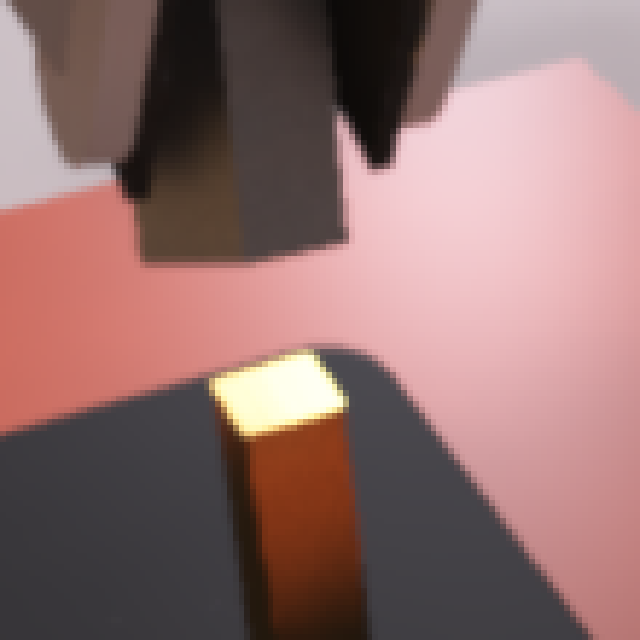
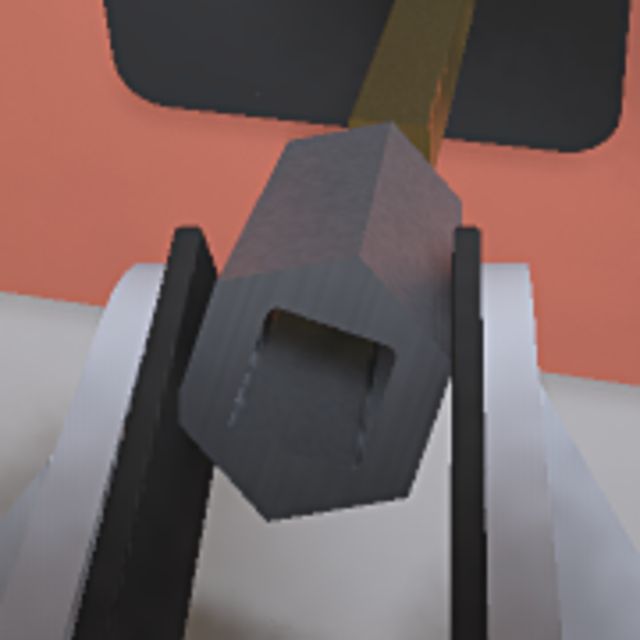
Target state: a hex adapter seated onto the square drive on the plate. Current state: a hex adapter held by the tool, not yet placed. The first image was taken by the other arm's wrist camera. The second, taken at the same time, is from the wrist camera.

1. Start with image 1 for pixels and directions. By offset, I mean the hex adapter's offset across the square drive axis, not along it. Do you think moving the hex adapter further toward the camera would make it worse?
No

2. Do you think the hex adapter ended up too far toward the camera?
No

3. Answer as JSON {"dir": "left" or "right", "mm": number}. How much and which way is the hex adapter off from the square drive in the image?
{"dir": "left", "mm": 1}

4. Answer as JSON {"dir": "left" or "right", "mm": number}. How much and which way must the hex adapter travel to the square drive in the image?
{"dir": "right", "mm": 1}

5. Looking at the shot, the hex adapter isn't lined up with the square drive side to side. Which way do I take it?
Right

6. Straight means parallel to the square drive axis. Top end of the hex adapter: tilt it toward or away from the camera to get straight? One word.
toward

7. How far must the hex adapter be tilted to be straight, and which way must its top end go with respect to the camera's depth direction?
20 degrees, top end toward the camera

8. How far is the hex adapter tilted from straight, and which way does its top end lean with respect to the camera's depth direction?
20 degrees, top end away from the camera
